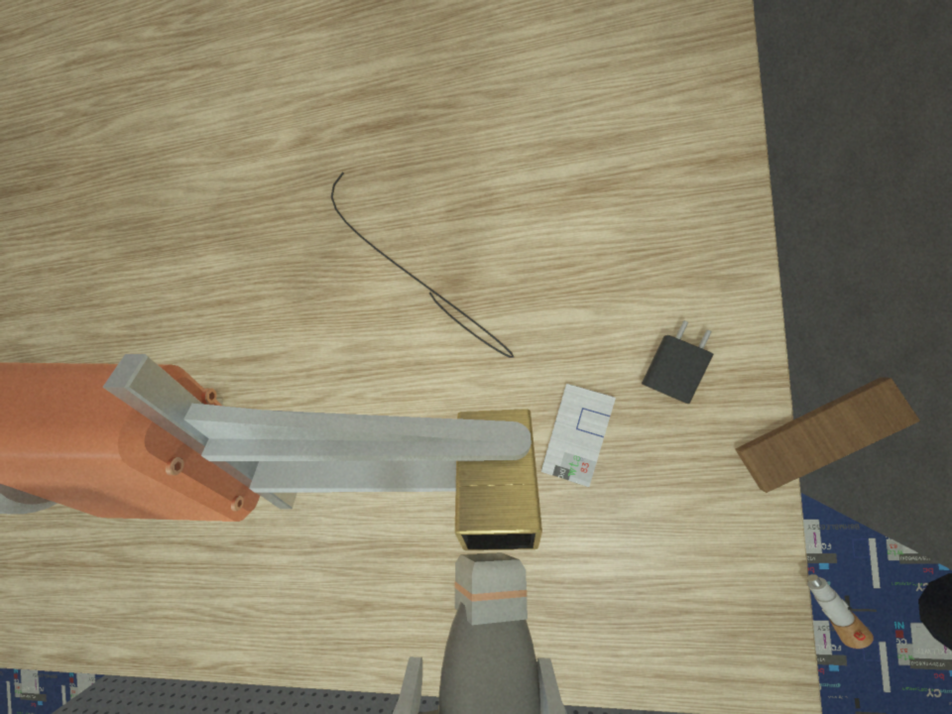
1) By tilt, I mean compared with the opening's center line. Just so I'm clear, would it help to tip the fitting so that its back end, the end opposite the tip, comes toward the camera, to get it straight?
Yes

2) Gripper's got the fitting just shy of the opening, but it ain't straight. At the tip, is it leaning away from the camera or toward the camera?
Toward

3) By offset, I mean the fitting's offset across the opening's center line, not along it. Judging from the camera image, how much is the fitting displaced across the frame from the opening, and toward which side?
3.0 mm toward the left

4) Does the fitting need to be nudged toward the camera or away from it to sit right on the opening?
Toward it

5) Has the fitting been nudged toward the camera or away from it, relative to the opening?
Away from it

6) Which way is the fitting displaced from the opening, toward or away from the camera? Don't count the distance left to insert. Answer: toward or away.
away
